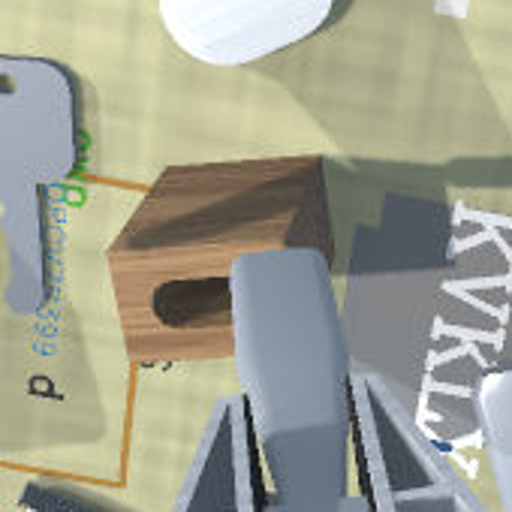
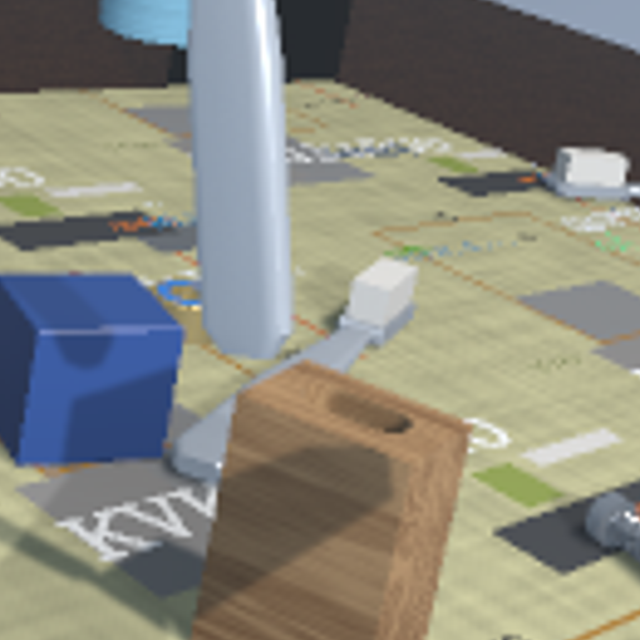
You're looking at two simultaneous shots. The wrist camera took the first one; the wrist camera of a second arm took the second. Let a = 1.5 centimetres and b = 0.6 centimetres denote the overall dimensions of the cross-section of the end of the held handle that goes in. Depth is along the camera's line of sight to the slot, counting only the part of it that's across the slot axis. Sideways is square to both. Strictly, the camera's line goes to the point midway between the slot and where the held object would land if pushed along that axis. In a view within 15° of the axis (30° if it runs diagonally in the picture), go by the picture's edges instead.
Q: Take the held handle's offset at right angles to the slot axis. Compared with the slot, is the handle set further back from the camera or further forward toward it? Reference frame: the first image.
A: Further forward
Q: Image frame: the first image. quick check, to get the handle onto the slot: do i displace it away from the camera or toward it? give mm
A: away from the camera, 15.3 mm
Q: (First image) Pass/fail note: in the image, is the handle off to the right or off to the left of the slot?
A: Off to the right
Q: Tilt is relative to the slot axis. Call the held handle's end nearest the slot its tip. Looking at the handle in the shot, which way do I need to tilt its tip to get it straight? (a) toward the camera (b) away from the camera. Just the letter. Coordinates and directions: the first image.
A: a
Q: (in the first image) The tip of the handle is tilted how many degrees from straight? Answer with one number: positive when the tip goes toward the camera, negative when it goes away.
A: -10°
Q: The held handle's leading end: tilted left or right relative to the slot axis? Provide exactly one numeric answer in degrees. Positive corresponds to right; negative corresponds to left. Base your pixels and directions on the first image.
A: -9
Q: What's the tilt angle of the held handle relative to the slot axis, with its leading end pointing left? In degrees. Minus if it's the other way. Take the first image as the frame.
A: 9
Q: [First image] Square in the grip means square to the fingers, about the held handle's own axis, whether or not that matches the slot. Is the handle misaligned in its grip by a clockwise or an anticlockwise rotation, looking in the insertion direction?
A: Clockwise
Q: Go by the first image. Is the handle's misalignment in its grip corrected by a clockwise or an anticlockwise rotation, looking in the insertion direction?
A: Anticlockwise
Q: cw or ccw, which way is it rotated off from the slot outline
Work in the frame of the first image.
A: cw
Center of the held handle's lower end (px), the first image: [277, 260]
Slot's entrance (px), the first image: [204, 302]
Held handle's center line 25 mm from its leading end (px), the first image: [285, 315]
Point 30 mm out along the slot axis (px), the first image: [161, 387]
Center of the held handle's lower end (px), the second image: [248, 353]
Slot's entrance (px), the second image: [356, 408]
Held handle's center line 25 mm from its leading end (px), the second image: [240, 185]
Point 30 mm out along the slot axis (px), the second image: [395, 217]
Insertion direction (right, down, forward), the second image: [-0.20, 0.96, 0.22]
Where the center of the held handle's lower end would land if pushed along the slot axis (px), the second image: [241, 391]
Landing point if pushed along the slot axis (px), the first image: [283, 245]
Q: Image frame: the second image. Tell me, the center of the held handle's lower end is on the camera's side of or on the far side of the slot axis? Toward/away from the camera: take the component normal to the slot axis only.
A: Camera's side
